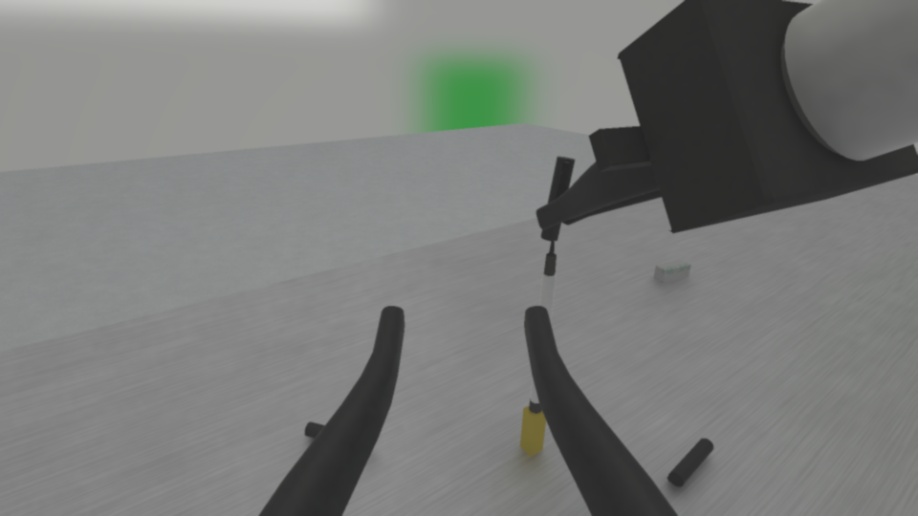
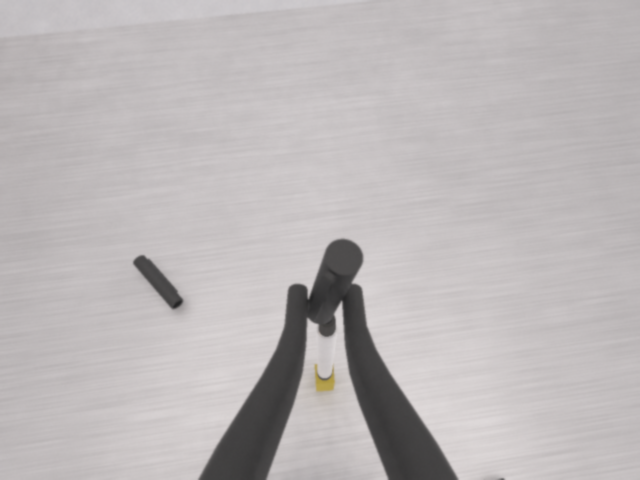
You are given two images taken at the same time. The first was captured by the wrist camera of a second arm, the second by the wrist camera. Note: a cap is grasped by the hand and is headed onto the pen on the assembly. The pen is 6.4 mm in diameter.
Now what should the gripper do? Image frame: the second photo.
Swing the cap's back end 8° left, pivoting on its leading end. Shift the cap 2.7 mm right. Then push it straight on.
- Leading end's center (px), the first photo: (549,238)
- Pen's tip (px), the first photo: (552,241)
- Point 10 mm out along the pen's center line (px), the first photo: (554,224)
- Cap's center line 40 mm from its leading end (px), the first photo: (564,165)
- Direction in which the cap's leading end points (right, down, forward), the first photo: [-0.14, 0.93, 0.33]
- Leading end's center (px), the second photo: (319,310)
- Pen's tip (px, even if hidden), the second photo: (327,312)
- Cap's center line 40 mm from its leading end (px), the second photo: (341,263)
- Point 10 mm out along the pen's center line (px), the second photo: (328,303)
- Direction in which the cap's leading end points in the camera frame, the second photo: [-0.13, 0.43, 0.89]
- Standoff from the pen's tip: 2.1 mm
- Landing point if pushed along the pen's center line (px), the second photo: (319,312)
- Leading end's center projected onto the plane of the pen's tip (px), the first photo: (548,242)
